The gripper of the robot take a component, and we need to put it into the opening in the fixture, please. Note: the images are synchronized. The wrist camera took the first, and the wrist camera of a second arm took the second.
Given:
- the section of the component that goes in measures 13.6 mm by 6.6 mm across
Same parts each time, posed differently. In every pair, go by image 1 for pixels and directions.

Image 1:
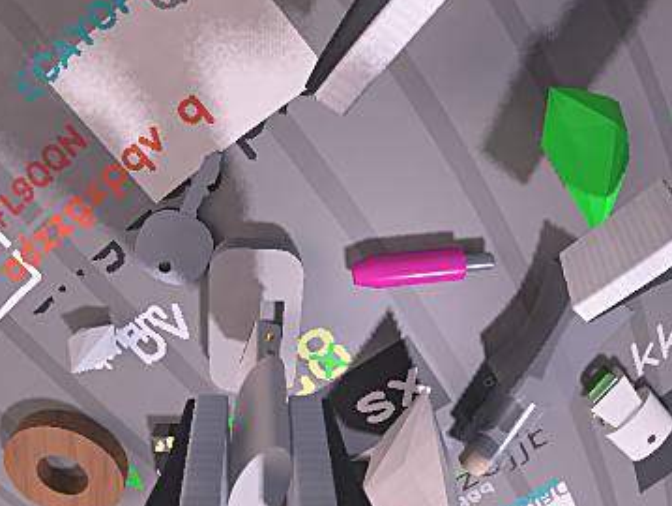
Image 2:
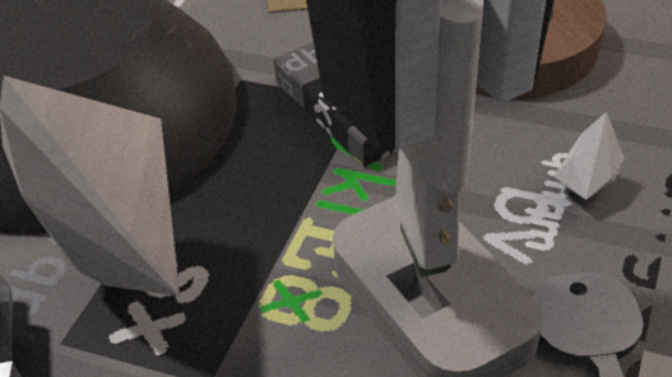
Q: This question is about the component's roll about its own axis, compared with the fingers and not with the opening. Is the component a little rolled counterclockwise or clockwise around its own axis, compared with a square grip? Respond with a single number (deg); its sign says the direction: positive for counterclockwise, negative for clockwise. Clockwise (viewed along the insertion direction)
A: -17
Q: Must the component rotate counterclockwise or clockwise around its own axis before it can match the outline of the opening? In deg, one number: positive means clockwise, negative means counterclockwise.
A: -15
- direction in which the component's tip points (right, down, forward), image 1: [0.00, -0.51, 0.86]

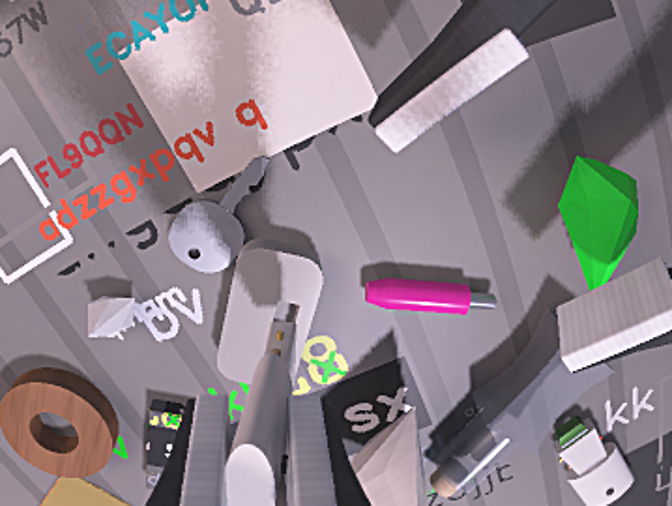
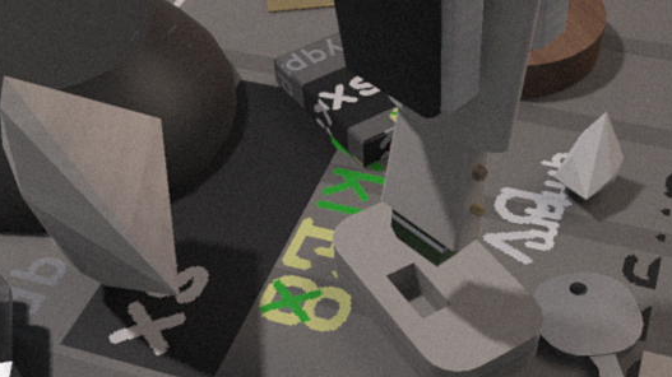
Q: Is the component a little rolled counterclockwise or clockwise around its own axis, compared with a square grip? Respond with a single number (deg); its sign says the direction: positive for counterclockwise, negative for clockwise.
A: 0
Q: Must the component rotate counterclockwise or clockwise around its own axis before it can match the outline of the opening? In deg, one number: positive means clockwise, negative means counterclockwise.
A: 12
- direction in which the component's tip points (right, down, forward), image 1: [0.16, -0.51, 0.85]

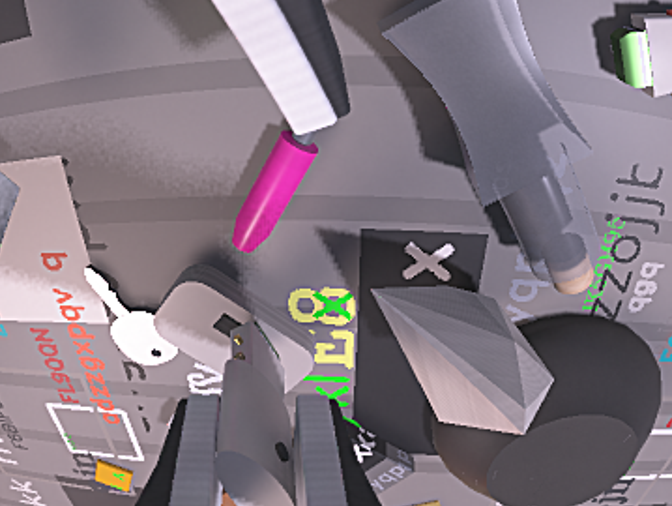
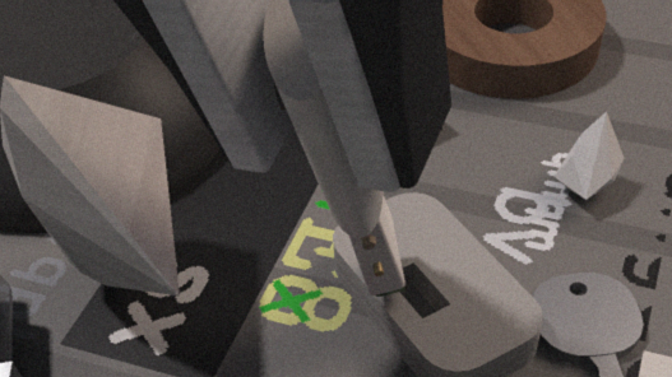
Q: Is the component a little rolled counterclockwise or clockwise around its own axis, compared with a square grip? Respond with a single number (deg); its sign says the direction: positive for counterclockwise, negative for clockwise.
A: 30
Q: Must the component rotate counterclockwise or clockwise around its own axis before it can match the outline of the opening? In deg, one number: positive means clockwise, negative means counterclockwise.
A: -24
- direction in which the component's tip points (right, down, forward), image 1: [0.00, -0.51, 0.86]

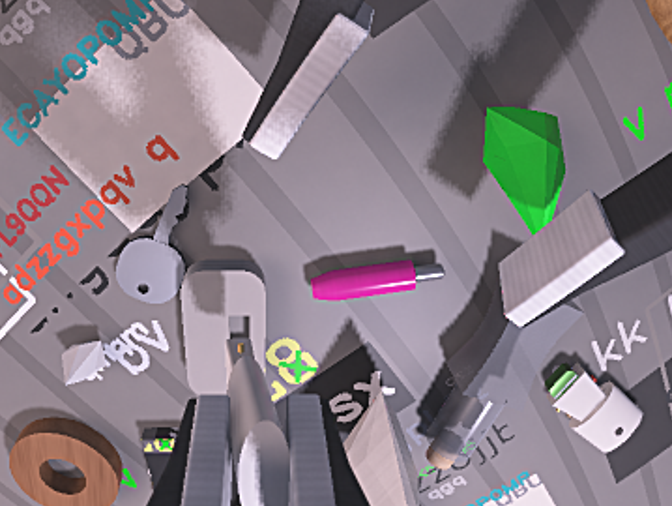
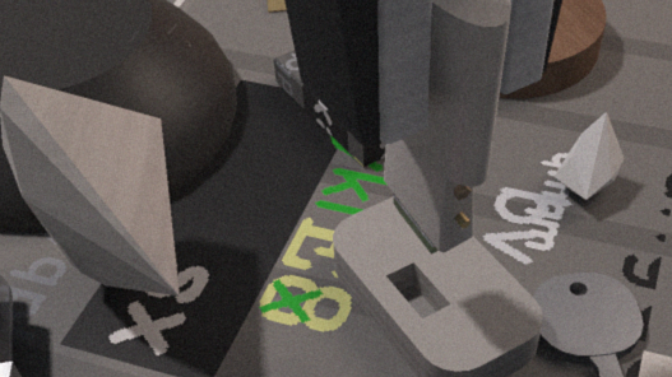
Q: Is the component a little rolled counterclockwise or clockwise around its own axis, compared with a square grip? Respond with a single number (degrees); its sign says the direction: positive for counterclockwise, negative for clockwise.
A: 1
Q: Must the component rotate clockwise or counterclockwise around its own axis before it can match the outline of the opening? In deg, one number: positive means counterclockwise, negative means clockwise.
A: 0
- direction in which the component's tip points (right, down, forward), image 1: [-0.13, -0.35, 0.93]
